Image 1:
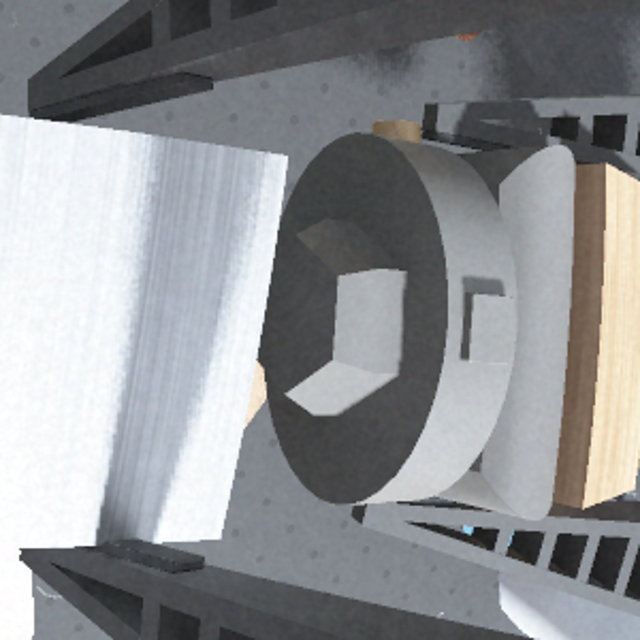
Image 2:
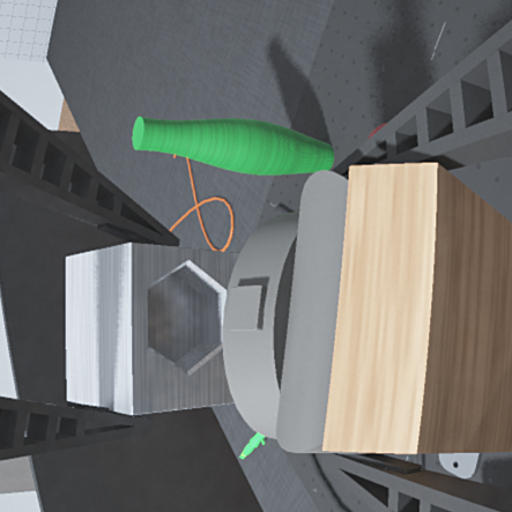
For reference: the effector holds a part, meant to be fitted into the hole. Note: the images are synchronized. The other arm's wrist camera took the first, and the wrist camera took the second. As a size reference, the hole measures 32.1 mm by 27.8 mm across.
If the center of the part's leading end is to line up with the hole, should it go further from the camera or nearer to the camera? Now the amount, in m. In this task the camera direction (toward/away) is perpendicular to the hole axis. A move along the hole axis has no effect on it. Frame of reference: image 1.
nearer, 0.004 m
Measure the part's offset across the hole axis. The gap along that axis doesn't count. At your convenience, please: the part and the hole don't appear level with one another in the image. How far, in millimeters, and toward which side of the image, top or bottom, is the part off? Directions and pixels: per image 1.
Toward the bottom, 2 mm
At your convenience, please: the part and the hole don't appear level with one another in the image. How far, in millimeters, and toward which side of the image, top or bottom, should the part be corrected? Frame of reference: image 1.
Toward the top, 2 mm
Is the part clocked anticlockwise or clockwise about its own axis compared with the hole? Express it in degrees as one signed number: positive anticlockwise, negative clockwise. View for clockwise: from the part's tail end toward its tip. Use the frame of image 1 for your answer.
-10
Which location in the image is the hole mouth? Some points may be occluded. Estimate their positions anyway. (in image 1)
x=174, y=294
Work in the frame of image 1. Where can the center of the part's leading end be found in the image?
x=290, y=314
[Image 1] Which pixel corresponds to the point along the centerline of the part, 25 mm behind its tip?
x=404, y=322
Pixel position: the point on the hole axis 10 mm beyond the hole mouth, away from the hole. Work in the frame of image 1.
x=233, y=299
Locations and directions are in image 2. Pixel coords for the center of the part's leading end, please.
x=255, y=325
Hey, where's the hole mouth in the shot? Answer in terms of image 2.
x=188, y=317
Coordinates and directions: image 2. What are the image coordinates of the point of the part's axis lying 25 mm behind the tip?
x=327, y=325
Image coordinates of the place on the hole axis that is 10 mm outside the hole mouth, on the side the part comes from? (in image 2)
x=210, y=317
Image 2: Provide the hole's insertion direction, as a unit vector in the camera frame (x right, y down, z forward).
[-0.65, -0.01, 0.76]
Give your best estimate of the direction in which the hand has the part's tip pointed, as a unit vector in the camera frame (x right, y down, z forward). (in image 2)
[-0.65, -0.01, 0.76]
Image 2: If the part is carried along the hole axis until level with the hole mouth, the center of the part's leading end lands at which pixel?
x=199, y=325
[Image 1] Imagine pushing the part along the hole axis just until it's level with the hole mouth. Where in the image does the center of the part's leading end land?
x=157, y=306
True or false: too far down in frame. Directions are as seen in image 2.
True
